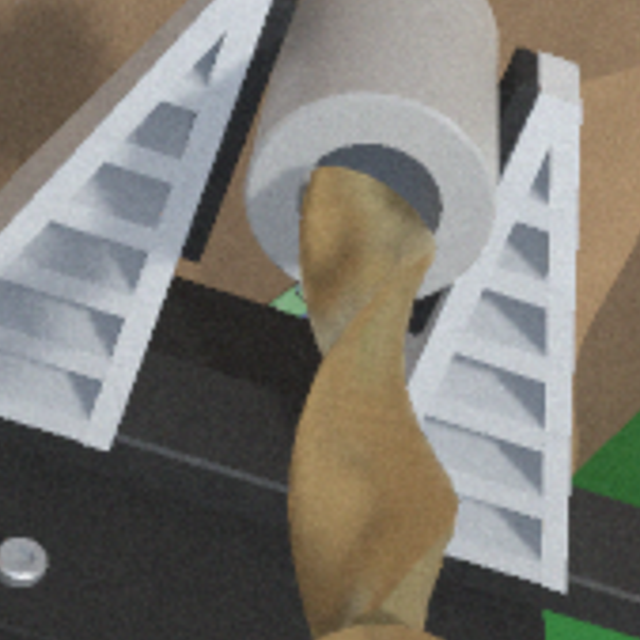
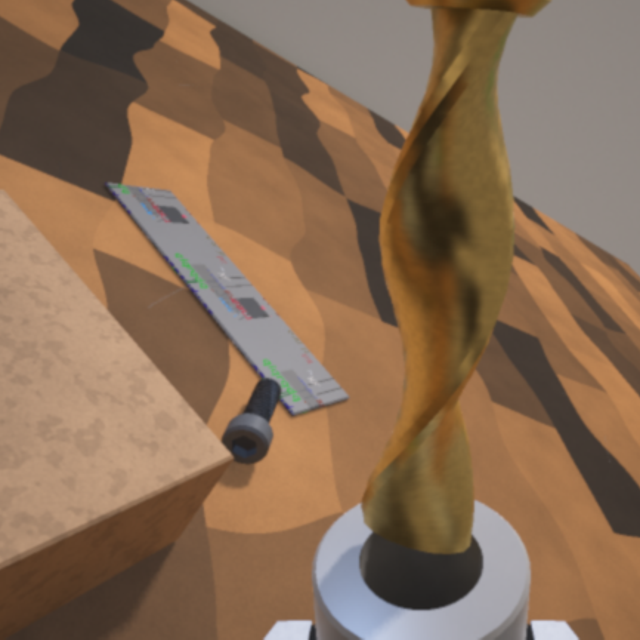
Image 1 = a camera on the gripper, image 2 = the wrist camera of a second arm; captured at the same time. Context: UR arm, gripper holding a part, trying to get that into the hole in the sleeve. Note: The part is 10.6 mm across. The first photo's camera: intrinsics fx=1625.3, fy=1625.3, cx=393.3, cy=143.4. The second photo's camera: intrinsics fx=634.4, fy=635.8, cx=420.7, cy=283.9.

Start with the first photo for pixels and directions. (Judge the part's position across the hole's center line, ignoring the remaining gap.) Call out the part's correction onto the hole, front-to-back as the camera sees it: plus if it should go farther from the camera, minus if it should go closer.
+1.4 mm
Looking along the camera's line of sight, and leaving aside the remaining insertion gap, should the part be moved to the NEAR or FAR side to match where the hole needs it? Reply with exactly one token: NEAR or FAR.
FAR
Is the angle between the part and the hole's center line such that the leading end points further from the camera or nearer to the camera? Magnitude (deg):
nearer, 1°
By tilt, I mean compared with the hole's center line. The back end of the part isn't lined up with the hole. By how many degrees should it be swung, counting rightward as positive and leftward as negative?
-5°
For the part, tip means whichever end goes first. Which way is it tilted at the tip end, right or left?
left
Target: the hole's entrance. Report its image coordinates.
[369, 205]
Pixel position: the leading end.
[366, 204]
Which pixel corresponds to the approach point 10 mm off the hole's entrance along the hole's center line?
[360, 279]
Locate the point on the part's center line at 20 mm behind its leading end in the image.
[370, 373]
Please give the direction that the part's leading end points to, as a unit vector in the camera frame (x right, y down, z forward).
[-0.03, -0.54, 0.84]
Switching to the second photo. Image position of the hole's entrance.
[421, 558]
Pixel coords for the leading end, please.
[415, 530]
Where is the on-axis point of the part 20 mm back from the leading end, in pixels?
[435, 340]
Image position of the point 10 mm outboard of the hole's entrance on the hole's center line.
[421, 470]
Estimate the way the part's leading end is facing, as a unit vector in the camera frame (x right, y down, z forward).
[-0.09, 0.93, 0.36]
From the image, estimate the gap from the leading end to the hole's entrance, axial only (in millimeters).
2.1 mm
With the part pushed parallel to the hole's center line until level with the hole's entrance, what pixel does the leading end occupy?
[415, 547]
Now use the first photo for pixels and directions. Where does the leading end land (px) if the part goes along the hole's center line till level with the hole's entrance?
[368, 190]
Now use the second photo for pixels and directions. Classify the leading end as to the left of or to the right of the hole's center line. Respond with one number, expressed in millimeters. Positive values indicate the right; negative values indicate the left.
-0.5
